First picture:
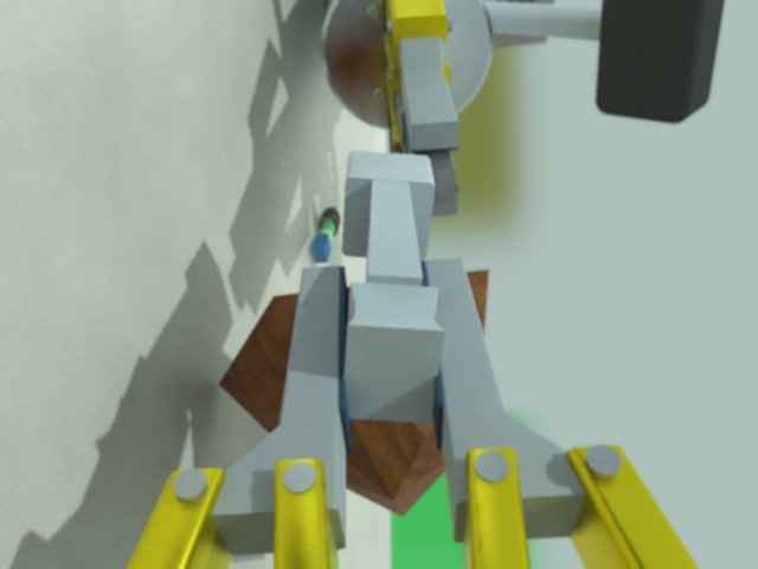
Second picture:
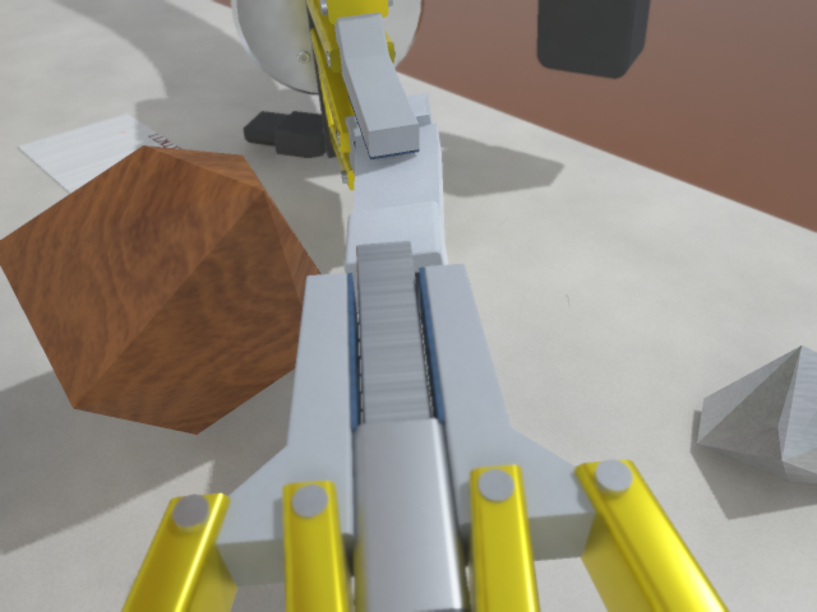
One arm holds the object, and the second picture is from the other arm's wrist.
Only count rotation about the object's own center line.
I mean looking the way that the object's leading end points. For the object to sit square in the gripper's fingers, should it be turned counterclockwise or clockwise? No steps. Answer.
Counterclockwise

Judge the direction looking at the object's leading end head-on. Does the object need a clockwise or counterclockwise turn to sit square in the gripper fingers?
Clockwise

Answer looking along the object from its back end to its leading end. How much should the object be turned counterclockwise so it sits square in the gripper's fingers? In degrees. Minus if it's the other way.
8
